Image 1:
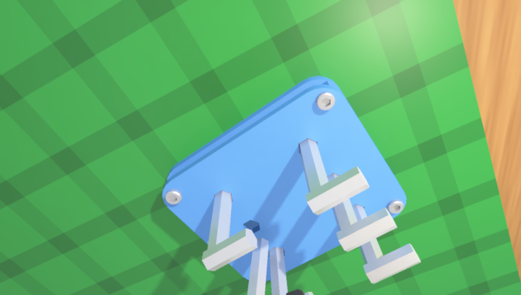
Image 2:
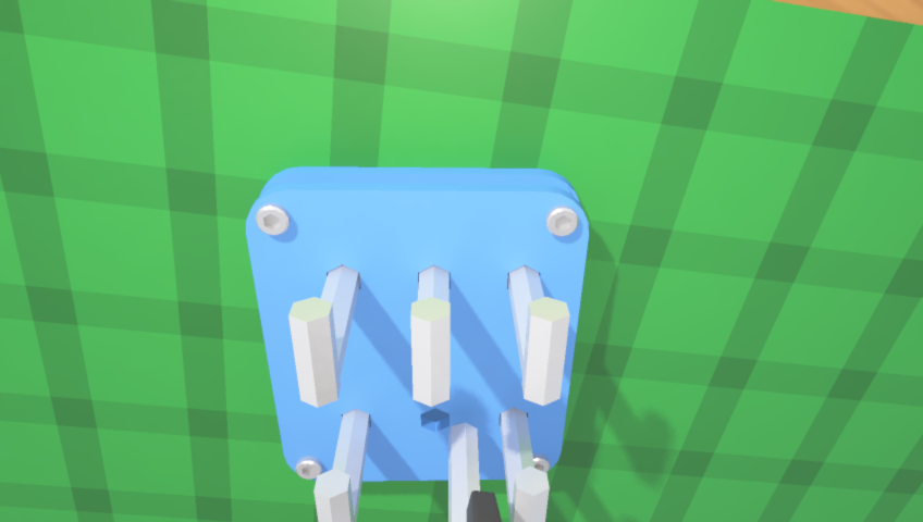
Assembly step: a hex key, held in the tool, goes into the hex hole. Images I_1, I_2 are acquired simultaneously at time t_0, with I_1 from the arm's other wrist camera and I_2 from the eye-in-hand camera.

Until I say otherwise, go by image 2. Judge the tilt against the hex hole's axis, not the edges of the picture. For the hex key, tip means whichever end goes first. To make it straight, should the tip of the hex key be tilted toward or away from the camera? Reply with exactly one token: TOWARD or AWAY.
AWAY
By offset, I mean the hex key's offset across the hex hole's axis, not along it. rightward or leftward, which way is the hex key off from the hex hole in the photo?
rightward
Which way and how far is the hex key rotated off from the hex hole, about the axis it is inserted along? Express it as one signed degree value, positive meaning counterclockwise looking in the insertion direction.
-10°
